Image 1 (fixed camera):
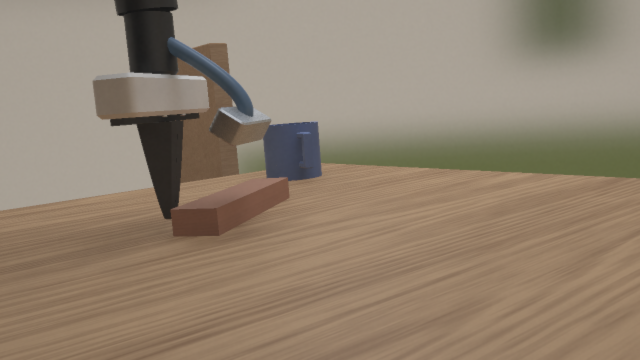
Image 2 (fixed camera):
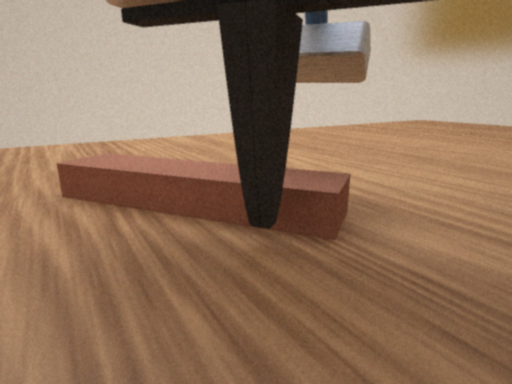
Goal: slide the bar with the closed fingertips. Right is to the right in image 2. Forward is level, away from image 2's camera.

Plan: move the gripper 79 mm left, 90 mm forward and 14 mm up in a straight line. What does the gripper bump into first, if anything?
The bar
